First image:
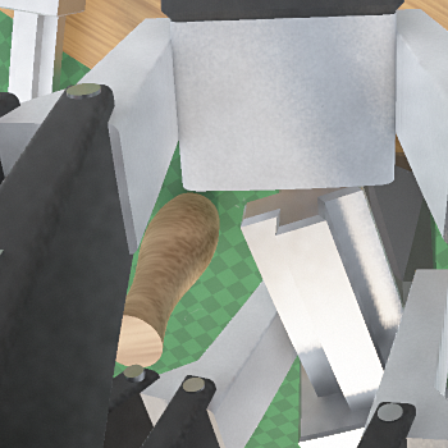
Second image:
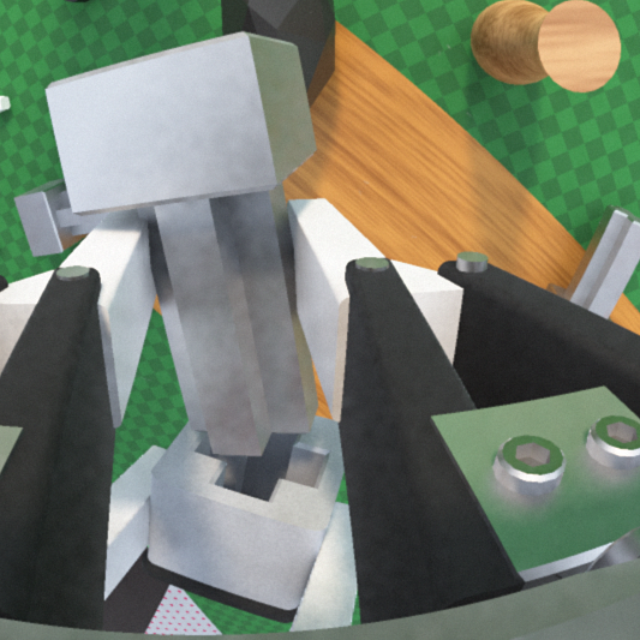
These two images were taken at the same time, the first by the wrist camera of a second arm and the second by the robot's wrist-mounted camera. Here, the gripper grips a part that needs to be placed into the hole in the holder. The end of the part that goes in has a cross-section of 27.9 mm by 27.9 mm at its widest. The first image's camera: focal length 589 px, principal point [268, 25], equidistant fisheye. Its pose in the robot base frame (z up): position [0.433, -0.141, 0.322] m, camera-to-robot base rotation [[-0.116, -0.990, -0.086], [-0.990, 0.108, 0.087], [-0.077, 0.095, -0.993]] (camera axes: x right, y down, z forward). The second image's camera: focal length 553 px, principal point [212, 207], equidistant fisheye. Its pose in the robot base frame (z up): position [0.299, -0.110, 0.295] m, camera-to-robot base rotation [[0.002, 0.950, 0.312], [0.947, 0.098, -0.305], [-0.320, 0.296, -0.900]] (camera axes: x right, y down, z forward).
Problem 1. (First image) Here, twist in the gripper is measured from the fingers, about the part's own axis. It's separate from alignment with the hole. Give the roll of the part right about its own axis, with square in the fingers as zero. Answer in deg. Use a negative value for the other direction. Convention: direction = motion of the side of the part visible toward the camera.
20

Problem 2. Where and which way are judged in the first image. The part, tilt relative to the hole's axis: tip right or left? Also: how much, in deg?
left, 18 deg

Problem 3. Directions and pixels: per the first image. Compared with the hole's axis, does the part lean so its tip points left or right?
left

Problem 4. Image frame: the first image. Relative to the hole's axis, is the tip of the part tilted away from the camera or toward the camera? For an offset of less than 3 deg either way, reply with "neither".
neither

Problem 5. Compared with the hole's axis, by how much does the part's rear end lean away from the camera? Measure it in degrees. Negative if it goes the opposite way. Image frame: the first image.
0

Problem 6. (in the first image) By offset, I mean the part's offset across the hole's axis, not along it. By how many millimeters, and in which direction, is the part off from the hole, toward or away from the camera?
2.1 mm toward the camera
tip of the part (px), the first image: [298, 194]
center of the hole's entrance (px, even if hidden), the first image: [287, 150]
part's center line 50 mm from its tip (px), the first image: [361, 353]
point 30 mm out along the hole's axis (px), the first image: [291, 265]
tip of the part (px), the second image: [255, 422]
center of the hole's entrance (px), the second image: [261, 451]
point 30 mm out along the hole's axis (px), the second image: [280, 348]
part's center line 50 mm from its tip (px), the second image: [213, 215]
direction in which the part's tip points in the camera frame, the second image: [0.20, 0.96, 0.18]
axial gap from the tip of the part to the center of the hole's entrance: 9.9 mm
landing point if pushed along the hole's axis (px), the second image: [250, 453]
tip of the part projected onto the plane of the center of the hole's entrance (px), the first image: [297, 153]
